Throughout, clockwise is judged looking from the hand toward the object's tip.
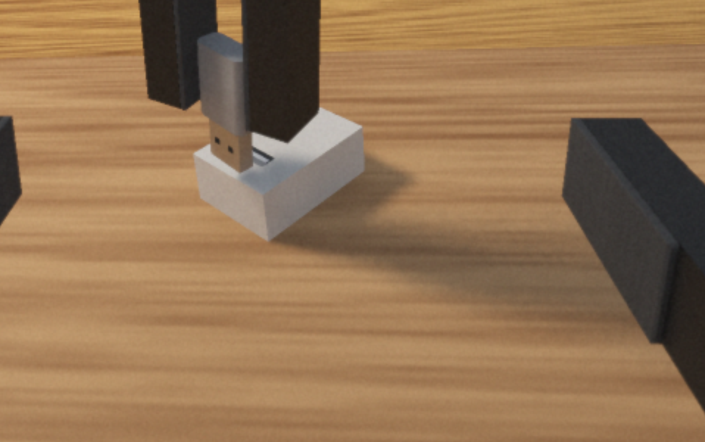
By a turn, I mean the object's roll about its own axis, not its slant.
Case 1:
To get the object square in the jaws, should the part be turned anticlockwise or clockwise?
anticlockwise
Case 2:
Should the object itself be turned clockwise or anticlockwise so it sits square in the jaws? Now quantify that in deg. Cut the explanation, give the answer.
18° anticlockwise
